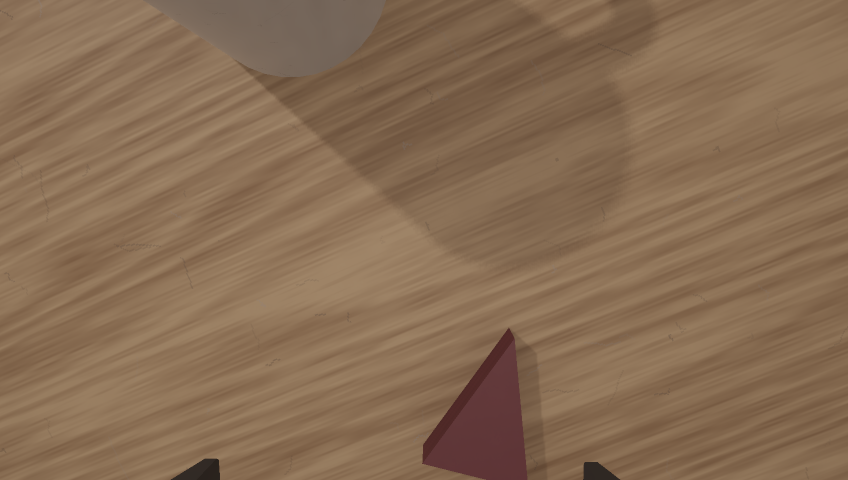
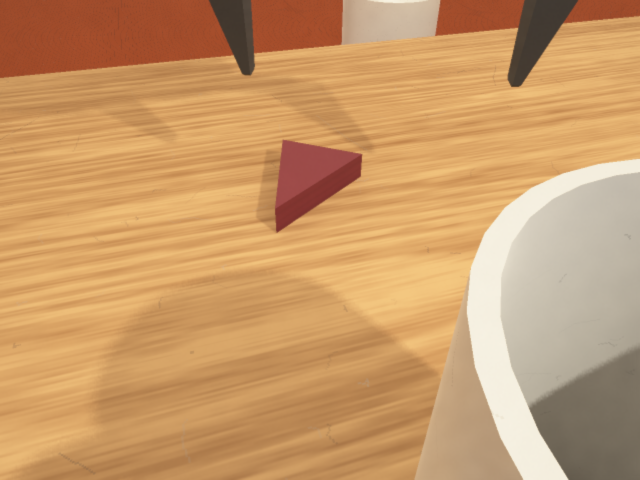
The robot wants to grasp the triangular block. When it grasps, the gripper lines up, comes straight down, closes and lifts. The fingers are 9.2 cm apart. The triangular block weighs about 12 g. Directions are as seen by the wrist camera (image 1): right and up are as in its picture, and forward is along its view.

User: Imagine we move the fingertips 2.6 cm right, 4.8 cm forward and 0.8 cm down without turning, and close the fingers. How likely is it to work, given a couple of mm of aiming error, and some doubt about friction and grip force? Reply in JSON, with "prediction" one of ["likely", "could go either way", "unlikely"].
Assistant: {"prediction": "could go either way"}

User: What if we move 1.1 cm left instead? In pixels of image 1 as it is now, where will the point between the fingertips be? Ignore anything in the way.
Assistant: [356, 473]
